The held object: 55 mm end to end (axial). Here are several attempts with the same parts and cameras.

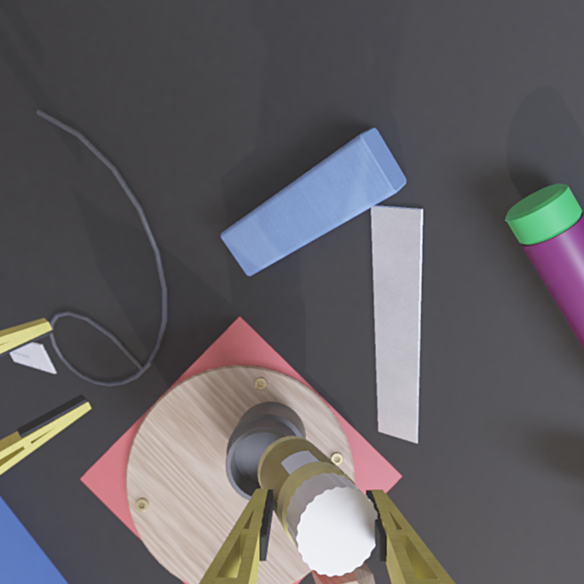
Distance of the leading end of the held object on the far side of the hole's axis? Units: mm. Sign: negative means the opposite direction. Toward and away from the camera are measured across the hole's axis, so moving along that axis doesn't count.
-4.4

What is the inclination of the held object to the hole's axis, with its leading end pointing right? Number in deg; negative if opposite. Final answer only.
-16

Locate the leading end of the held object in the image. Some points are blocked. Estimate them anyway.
(289, 467)

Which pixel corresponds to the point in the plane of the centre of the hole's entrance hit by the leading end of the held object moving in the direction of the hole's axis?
(290, 459)

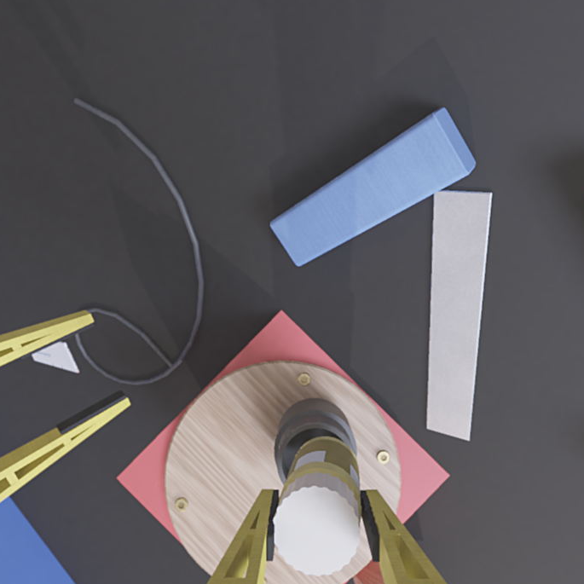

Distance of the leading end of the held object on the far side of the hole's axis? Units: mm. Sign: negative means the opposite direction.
2.2

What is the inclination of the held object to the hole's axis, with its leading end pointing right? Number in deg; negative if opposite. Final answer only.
5

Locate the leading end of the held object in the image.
(326, 468)

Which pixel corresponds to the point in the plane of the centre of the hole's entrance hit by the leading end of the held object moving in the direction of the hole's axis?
(325, 467)

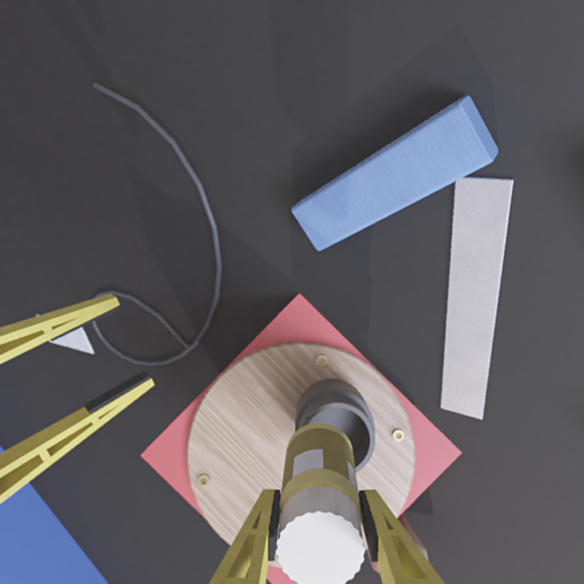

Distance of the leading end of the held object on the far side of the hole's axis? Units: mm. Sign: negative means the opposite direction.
0.0

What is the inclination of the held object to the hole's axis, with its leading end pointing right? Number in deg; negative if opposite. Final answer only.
3

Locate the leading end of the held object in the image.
(319, 451)

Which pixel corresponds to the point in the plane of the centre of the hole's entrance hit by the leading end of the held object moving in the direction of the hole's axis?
(318, 443)

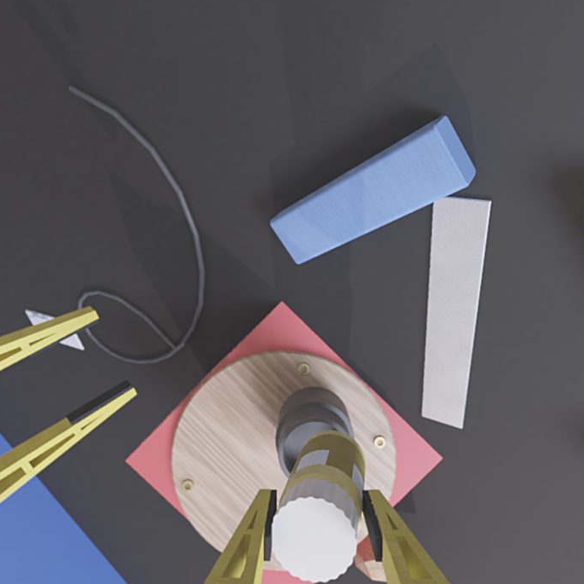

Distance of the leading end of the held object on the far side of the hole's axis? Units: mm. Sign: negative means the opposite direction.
-1.2

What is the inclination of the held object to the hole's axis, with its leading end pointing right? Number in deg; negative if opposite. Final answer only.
9

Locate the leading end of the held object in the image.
(332, 460)

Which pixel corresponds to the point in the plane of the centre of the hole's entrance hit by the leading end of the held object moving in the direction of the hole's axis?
(331, 449)

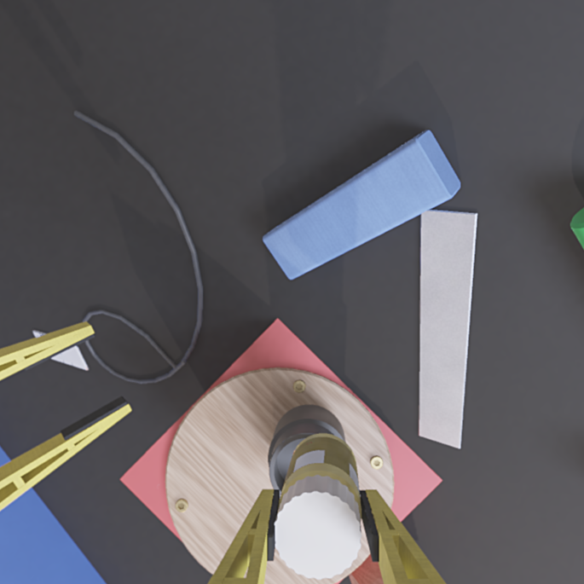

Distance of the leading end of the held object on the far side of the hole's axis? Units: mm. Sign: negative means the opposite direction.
-5.7

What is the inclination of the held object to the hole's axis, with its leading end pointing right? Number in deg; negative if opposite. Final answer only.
2

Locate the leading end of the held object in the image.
(323, 464)

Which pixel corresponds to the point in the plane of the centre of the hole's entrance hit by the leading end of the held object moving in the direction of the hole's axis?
(323, 458)

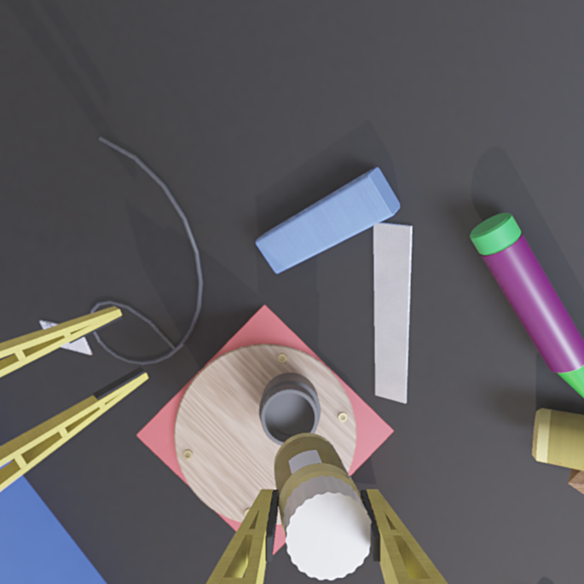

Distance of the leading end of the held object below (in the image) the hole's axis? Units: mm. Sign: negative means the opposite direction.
-0.9

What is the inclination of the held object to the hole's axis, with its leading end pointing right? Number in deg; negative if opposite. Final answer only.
-5

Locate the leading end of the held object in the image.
(306, 463)

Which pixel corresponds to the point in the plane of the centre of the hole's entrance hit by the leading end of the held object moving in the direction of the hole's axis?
(301, 416)

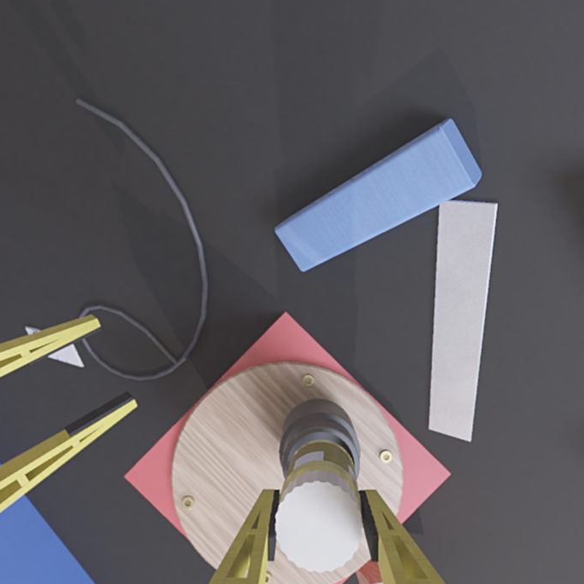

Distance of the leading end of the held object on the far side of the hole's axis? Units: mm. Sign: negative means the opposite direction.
0.7

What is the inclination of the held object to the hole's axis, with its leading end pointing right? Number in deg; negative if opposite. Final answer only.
2

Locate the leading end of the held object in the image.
(321, 472)

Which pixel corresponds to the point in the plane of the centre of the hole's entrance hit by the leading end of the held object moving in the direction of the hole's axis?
(321, 467)

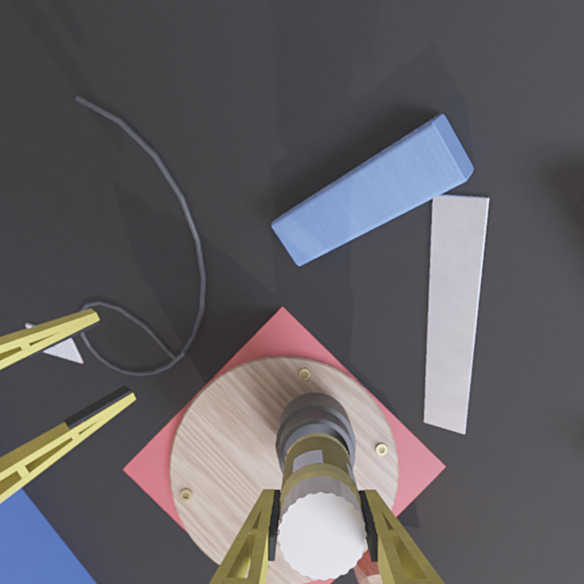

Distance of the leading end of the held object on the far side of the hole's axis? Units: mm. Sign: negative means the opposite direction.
0.0

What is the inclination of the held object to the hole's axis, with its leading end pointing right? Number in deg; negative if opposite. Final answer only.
0

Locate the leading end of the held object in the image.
(317, 463)

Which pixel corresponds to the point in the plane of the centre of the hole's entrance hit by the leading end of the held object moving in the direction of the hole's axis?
(316, 457)
